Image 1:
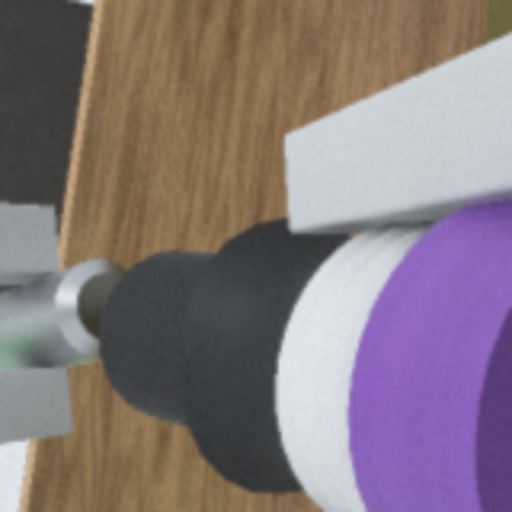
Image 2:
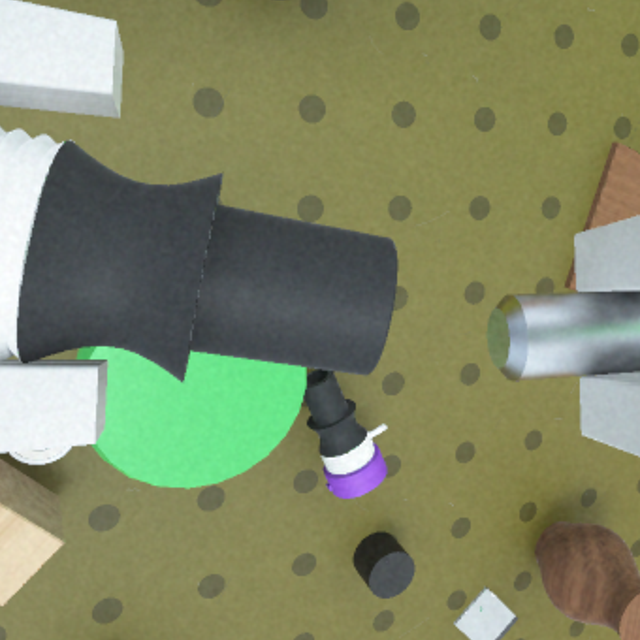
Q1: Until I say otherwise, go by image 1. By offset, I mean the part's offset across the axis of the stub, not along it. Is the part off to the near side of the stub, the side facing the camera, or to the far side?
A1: near
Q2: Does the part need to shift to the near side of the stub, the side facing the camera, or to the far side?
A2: far
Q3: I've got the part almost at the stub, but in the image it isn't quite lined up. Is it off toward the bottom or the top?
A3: bottom
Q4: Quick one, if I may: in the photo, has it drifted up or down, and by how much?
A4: Down, 3.9 mm
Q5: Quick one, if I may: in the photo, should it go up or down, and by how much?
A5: Up, 3.9 mm
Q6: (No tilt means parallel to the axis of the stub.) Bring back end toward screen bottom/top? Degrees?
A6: Toward screen top, 12°
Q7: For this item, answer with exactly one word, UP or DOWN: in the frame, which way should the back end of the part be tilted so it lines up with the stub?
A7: UP
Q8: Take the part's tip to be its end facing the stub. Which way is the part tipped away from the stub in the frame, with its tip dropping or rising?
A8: rising
